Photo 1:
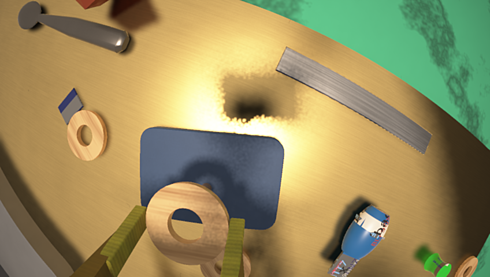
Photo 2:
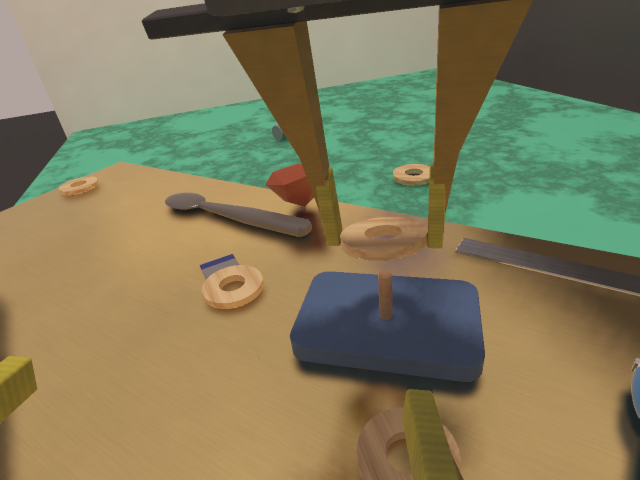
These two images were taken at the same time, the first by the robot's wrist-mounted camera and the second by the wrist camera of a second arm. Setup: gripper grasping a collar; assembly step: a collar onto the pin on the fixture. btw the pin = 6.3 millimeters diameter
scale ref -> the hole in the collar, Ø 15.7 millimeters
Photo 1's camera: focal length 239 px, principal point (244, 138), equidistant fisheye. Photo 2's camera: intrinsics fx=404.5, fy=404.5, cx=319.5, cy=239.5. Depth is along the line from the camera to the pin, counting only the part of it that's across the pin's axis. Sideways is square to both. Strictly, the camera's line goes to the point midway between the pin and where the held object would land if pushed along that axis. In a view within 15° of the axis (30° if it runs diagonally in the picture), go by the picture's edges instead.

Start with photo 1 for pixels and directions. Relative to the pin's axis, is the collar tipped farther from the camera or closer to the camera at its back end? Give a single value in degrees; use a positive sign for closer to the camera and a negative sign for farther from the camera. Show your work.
Leading end at (188, 223)
10 mm back along its center line: (180, 230)
If it were straight, that would be at (182, 234)
The difference has a component of 2.3 px closer to the camera
At about 2.06 px/mm, that's 2.3 / 2.06 = 1.1 mm
Its back end leans asin(1.1 / 10) = 6° that way, so its leading end points farther from the camera
=> 6
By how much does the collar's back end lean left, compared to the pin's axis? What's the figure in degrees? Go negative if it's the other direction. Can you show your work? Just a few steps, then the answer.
Leading end at (188, 223)
10 mm back along its center line: (180, 230)
If it were straight, that would be at (182, 234)
The difference has a component of 3.2 px left
At about 2.57 px/mm, that's 3.2 / 2.57 = 1.2 mm
Its back end leans asin(1.2 / 10) = 7° that way, so its leading end points right
=> 7
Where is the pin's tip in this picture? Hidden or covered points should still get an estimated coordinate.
(197, 203)
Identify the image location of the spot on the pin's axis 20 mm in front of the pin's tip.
(187, 221)
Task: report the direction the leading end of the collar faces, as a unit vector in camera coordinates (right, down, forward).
[0.08, 0.04, 1.00]
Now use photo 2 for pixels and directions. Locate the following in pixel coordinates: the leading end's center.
(383, 242)
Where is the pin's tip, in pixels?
(385, 273)
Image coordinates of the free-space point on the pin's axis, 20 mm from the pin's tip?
(384, 236)
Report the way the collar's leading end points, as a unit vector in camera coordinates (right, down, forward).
[0.13, 0.92, 0.38]
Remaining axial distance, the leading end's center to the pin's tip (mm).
18.2 mm
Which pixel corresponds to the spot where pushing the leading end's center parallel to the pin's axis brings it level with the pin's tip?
(384, 276)
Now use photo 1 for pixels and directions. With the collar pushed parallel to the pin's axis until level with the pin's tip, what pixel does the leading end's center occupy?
(197, 207)
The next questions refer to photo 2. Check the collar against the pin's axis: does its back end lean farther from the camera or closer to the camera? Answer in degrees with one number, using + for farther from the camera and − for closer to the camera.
9
